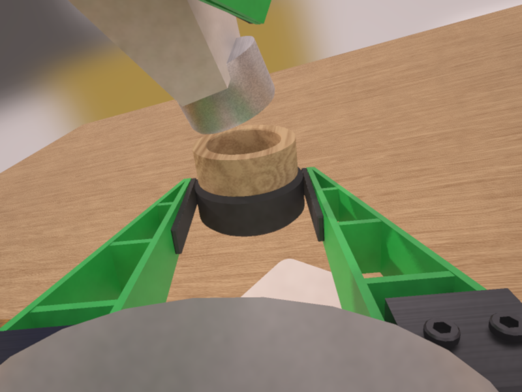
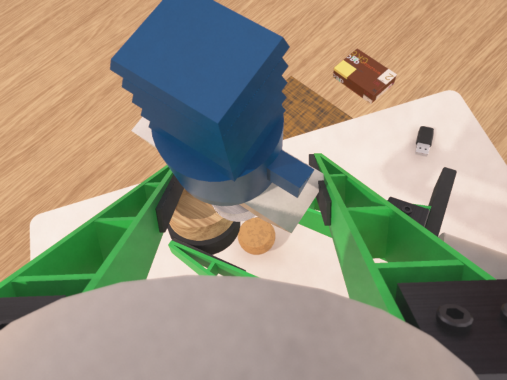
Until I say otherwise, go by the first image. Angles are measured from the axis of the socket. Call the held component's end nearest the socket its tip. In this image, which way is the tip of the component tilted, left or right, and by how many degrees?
Right, 18.2 degrees
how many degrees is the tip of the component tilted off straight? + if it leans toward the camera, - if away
-6.3°
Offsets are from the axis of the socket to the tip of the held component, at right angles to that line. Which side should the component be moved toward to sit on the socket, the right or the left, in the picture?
right
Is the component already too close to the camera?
Yes
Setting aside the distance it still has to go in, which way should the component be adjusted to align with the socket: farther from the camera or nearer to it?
Farther
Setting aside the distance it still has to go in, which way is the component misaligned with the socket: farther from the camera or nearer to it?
Nearer
